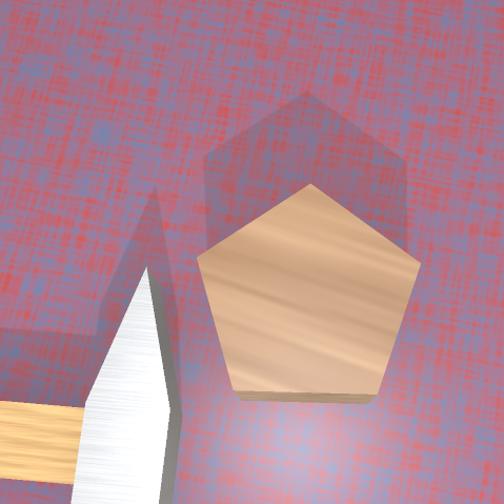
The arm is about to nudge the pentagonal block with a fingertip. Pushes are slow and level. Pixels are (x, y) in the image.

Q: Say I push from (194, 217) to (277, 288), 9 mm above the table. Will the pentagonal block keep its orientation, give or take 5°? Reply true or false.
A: true
